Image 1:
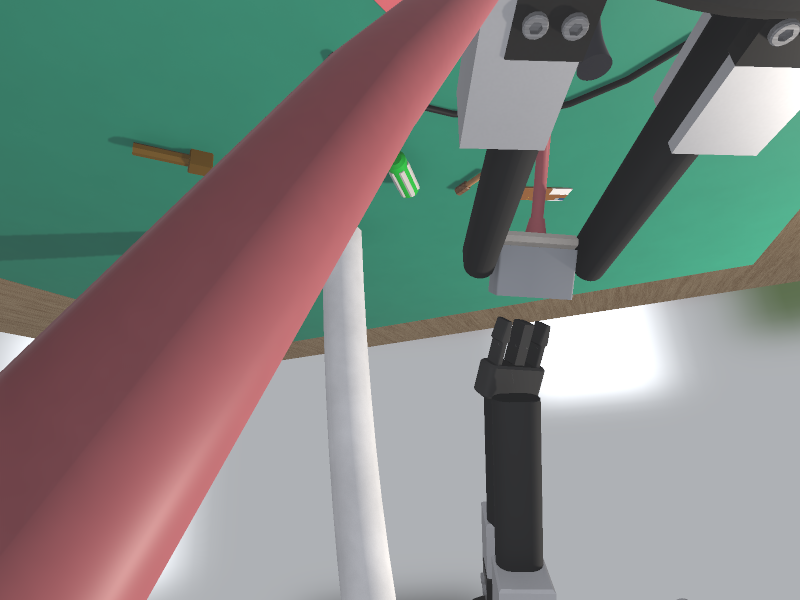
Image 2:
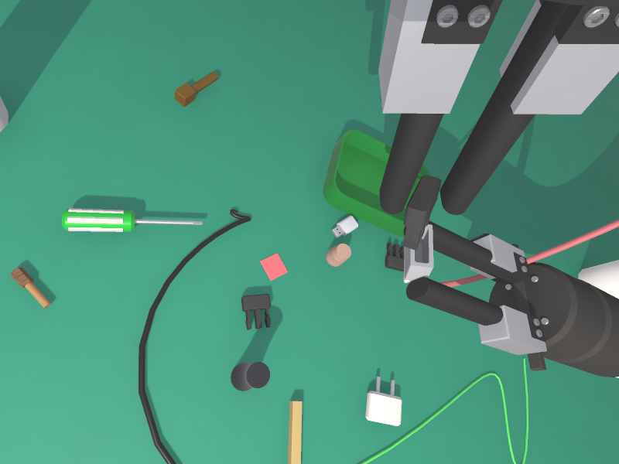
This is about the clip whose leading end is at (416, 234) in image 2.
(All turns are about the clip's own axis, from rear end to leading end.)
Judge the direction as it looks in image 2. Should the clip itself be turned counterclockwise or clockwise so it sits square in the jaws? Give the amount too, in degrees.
28 degrees counterclockwise
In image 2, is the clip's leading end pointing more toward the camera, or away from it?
Away
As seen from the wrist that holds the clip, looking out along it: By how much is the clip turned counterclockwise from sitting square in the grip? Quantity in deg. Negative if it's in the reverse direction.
-28
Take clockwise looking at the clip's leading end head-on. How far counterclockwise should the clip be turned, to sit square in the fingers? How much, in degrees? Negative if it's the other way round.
-28
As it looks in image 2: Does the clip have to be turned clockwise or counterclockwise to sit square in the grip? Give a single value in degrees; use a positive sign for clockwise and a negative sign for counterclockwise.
-28
